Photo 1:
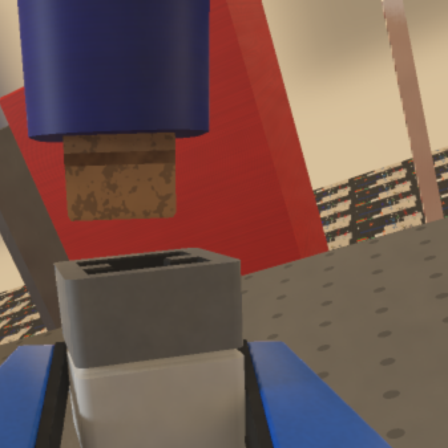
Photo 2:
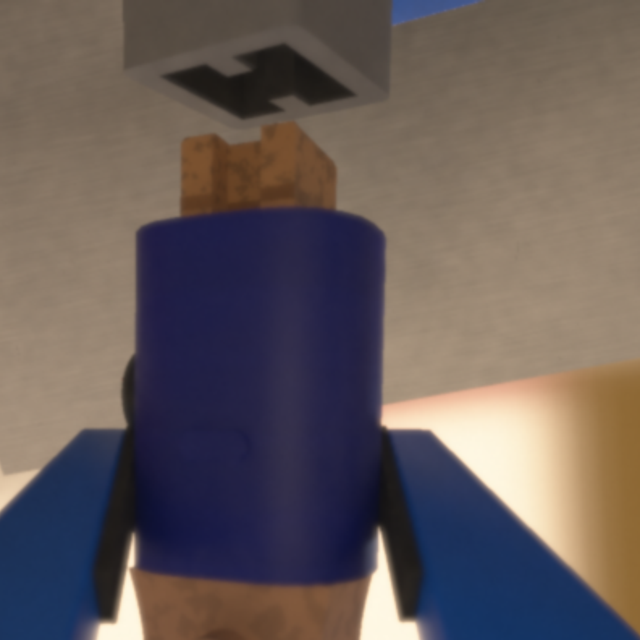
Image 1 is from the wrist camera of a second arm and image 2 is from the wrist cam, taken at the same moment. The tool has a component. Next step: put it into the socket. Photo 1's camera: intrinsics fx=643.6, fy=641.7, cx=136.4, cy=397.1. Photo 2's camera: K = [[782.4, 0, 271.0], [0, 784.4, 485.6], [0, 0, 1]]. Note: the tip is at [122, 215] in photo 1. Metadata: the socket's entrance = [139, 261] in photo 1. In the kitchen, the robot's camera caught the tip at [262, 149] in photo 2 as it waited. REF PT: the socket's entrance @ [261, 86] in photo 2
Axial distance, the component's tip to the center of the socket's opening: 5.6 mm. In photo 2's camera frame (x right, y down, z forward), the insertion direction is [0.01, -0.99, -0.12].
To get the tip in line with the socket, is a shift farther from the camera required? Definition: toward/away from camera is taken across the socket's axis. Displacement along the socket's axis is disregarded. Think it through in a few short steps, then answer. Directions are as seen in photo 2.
Photo 2: tip at [262, 149], socket at [261, 86]
Photo 1: tip at [122, 215], socket at [139, 261]
Let g be the gap along the axis, d the offset away from photo 2's camera, and s the offset to the right in photo 2
s ≈ 0.2 mm
In photo 2 it looks 5.8 mm out along the axis: 0.94 g + 0.34 d = 5.8
In photo 1 it looks -1.6 mm across the axis (right is positive): -0.92 d - 0.39 s = -1.6
Solving: g = 5.6 mm, d = 1.7 mm
Answer: no

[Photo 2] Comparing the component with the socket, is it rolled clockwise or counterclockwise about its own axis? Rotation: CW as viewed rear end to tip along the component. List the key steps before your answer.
Across its tip, its midline runs from [212, 157] to [314, 142]
Matched to the socket, that would run from [216, 159] to [310, 139]
So it's rolled about 9° clockwise
Answer: clockwise

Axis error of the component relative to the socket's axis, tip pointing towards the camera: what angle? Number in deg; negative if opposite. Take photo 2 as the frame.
-3

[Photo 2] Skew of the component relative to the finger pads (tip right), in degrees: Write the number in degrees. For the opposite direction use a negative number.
1

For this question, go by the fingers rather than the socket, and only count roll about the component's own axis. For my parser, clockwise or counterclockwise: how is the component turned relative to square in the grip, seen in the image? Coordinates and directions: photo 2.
counterclockwise

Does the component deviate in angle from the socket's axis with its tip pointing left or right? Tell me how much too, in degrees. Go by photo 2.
0 deg
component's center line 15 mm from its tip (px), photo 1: [116, 79]
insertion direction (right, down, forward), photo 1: [0.09, 0.95, 0.31]
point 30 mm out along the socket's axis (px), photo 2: [257, 388]
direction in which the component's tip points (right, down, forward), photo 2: [0.02, -1.00, -0.06]
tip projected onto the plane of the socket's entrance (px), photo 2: [262, 92]
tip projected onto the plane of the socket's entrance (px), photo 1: [126, 262]

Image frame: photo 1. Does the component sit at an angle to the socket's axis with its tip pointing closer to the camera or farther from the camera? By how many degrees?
1 deg farther
